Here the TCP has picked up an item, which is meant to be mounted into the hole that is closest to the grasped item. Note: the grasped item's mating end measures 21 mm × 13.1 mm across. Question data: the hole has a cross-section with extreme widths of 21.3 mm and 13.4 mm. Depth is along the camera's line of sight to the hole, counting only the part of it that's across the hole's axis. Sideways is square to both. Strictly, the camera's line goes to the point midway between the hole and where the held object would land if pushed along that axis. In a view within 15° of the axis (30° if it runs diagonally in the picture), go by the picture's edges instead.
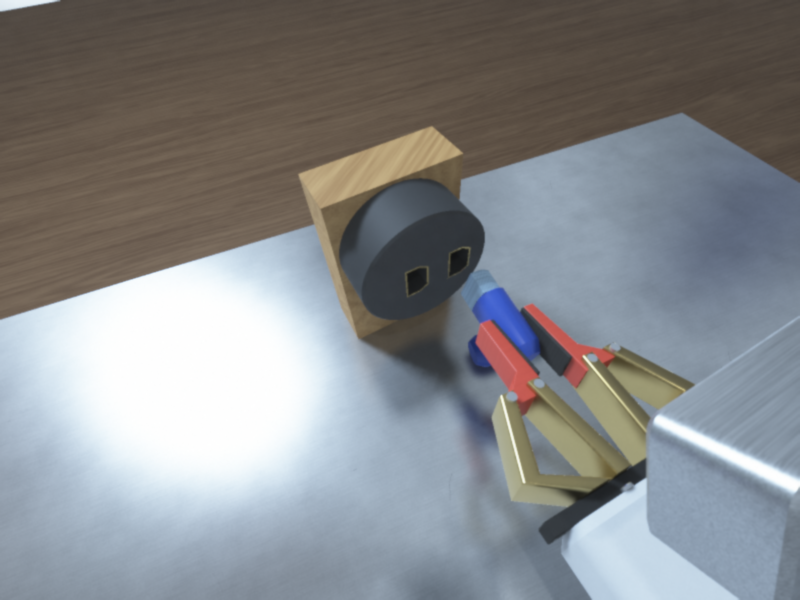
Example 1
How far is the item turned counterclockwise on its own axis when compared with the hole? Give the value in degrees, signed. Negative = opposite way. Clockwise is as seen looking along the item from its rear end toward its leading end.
-8

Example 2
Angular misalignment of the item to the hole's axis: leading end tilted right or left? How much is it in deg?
Right, 7 degrees

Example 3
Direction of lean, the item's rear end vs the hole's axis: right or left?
Left

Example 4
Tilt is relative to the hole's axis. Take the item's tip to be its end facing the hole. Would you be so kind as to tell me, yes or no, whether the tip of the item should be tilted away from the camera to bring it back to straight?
Yes

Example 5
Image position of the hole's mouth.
(458, 261)

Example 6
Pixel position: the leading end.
(474, 280)

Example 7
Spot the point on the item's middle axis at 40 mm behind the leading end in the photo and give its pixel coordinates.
(512, 337)

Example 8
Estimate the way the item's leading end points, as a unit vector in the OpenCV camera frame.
[-0.43, -0.80, 0.42]

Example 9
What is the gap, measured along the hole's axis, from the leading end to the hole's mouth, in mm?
16.5 mm

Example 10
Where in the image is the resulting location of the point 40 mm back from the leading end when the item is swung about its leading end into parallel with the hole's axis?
(518, 330)

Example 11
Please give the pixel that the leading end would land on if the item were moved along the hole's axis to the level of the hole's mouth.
(458, 262)
